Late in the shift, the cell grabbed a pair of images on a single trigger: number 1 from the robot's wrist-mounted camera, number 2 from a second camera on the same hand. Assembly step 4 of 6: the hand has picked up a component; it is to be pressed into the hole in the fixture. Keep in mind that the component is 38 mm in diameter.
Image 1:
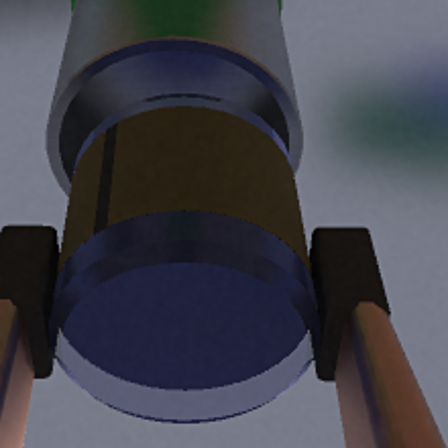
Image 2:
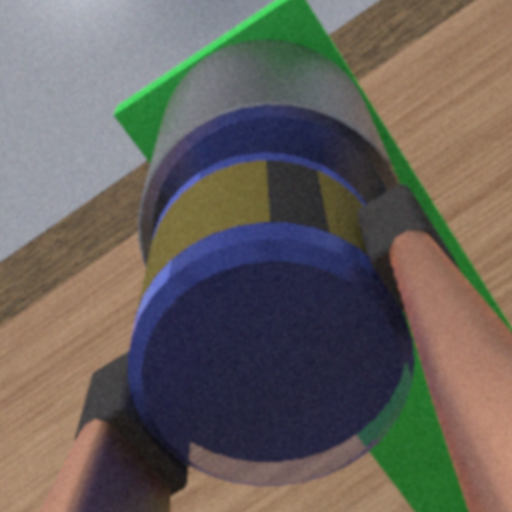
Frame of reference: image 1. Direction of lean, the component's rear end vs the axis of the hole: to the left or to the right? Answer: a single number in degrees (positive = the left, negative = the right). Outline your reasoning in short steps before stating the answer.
Leading end at (183, 179)
30 mm back along its center line: (183, 307)
If it were straight, that would be at (182, 307)
The difference has a component of 1.2 px to the right
At about 6.86 px/mm, that's 1.2 / 6.86 = 0.2 mm
Its rear end leans asin(0.2 / 30) = 0° that way
Answer: 0
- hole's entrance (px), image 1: (173, 151)
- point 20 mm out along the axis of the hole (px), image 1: (172, 224)
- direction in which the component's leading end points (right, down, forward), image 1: [0.02, -0.62, 0.78]
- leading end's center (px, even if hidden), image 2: (267, 257)
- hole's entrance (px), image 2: (274, 233)
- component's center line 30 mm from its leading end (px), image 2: (271, 348)
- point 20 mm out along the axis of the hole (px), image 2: (278, 283)
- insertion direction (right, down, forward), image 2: [-0.08, -0.41, 0.91]
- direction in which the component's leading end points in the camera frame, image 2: [-0.07, -0.42, 0.91]
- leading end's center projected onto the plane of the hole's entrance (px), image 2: (266, 238)
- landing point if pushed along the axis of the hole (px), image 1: (183, 151)
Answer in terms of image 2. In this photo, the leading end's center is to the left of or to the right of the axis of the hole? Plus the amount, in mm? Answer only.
left, 1.5 mm
